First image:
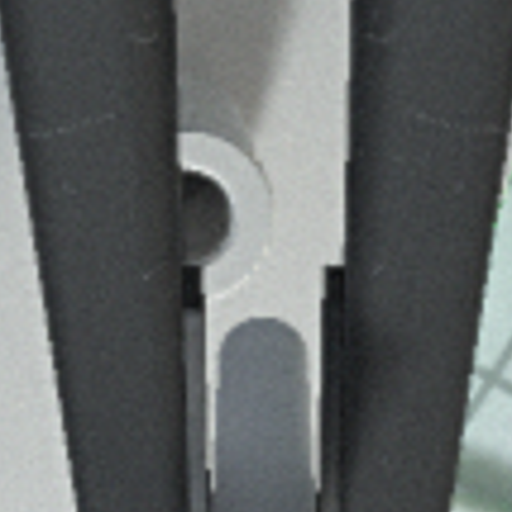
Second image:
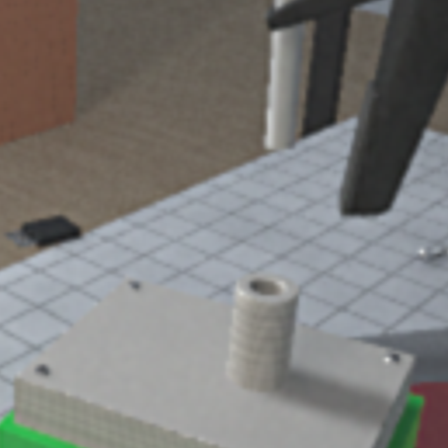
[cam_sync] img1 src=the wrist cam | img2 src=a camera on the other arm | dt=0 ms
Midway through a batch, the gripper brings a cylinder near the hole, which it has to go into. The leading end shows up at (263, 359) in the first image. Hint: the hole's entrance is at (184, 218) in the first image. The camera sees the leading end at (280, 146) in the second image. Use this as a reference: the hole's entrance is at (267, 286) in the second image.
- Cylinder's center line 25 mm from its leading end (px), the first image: (263, 484)
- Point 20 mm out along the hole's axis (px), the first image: (199, 276)
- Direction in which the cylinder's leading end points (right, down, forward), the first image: [0.01, -0.44, 0.90]
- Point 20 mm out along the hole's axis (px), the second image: (275, 218)
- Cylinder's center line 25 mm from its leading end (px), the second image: (287, 43)
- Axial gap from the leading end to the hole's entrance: 41 mm
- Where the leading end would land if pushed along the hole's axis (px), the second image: (263, 292)
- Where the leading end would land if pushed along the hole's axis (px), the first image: (221, 226)

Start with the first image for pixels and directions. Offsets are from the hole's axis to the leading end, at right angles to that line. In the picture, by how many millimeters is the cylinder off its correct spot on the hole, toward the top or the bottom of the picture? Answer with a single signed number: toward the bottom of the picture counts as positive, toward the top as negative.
+1 mm

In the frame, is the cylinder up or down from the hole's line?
It's down from the line in the frame.

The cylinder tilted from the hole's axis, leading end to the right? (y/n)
Yes

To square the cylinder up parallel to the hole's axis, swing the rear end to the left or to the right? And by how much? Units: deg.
Right, 5 degrees

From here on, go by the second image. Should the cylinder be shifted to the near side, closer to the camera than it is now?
No
